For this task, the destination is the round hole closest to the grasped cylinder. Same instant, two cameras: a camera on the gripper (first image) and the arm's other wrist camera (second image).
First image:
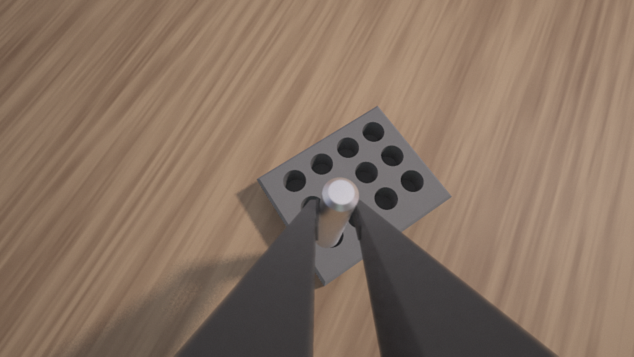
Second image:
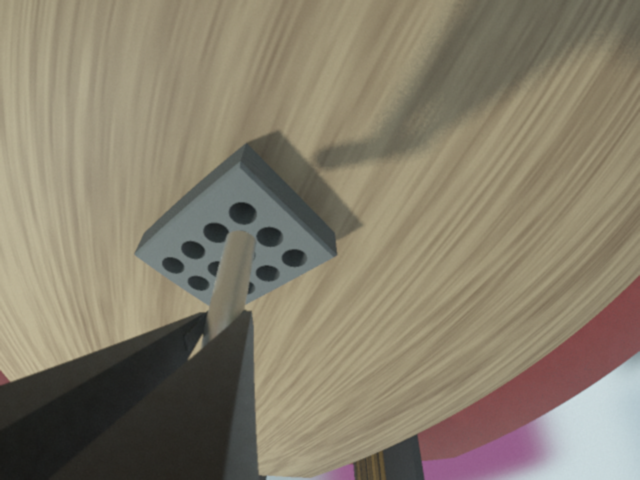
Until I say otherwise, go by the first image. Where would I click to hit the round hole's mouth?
(331, 235)
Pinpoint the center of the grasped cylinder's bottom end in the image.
(326, 236)
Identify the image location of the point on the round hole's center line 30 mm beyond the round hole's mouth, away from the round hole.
(333, 224)
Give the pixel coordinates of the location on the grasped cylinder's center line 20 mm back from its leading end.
(330, 222)
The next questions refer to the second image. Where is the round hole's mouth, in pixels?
(242, 213)
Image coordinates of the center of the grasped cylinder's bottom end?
(242, 237)
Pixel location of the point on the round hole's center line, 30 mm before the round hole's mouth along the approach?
(232, 264)
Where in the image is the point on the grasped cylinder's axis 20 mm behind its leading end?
(232, 281)
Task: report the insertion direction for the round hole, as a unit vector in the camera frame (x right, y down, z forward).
[-0.04, -0.68, 0.73]
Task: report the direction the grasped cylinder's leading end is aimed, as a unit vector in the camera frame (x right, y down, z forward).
[0.03, -0.77, 0.64]
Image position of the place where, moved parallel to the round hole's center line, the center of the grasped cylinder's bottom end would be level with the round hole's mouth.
(248, 206)
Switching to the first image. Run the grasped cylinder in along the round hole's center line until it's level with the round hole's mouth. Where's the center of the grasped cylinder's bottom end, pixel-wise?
(325, 241)
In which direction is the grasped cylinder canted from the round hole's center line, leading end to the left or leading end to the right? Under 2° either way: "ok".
Left
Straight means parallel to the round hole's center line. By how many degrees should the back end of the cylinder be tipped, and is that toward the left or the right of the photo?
5°, toward the left.
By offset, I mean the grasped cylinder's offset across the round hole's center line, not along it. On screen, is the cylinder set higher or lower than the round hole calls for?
lower
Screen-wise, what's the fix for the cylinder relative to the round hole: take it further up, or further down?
Take it further up on the screen.
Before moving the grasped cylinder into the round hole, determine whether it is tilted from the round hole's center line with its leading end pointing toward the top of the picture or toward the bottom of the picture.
Down
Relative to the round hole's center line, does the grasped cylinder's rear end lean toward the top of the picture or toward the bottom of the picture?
Up
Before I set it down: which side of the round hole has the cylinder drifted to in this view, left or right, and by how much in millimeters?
Left, 3 millimeters
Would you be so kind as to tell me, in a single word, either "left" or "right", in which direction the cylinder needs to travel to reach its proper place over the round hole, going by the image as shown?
right
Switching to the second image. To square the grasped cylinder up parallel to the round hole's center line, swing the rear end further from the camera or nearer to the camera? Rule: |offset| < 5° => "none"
Nearer
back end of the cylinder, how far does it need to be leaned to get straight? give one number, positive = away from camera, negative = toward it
-8°
